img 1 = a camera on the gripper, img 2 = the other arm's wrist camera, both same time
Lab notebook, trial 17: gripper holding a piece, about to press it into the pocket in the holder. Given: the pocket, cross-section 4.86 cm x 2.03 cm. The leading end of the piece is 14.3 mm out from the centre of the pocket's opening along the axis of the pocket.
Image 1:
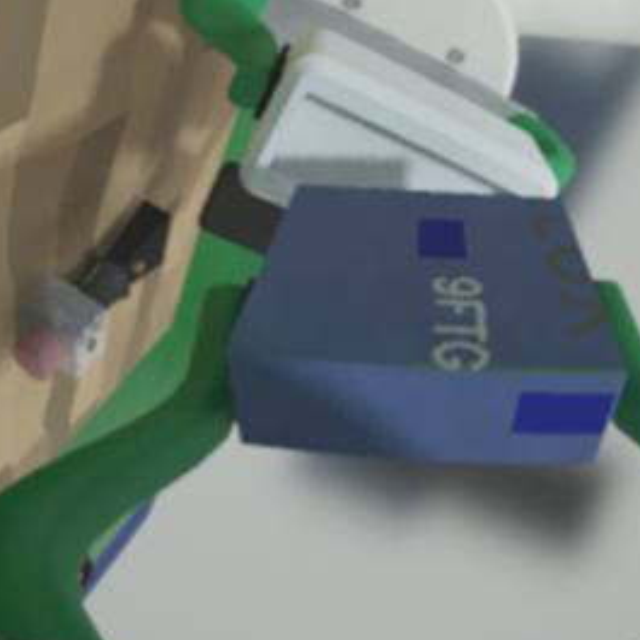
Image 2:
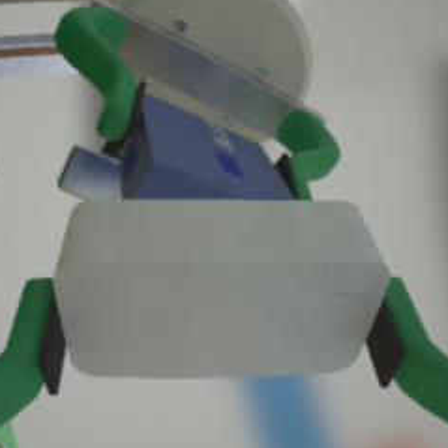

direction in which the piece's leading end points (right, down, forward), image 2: [0.13, 0.58, -0.81]
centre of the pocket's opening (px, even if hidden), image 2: (215, 252)
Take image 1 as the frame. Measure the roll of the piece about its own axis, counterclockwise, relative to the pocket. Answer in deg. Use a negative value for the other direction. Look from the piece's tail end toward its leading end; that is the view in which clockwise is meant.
+28
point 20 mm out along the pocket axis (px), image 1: (408, 253)
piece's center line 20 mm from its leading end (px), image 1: (425, 298)
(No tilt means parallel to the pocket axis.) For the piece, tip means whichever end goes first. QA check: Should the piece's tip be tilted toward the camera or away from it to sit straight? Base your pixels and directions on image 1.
The tip should be tilted 5° toward the camera.
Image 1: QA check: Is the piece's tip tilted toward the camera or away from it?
The tip is tilted 5° away from the camera.
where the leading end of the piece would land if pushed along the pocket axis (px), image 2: (227, 260)
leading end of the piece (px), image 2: (221, 220)
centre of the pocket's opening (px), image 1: (400, 191)
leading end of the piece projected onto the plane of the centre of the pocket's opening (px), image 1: (419, 187)
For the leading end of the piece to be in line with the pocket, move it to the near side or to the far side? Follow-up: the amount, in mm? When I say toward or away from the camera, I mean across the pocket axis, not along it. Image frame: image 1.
0.2 mm to the far side
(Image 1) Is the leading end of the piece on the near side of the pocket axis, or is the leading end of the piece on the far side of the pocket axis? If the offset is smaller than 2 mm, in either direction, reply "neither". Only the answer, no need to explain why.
neither
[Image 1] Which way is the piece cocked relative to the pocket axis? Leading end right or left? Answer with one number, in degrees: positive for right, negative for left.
+6
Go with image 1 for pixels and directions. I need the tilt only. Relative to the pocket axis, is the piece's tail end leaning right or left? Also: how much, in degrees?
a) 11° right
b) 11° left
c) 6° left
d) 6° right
c
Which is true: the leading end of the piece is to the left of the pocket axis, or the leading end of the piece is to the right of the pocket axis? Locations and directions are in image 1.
right
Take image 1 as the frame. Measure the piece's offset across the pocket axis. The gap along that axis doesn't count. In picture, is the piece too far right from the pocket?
Yes
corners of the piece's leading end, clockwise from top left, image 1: (300, 185), (557, 198), (544, 270), (304, 258)
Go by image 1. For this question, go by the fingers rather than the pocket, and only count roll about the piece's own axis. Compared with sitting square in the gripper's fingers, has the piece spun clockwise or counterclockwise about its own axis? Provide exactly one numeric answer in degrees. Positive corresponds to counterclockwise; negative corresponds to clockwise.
0
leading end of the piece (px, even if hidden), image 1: (427, 229)
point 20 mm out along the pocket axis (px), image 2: (209, 197)
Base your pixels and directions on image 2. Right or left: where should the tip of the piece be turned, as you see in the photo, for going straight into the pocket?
left
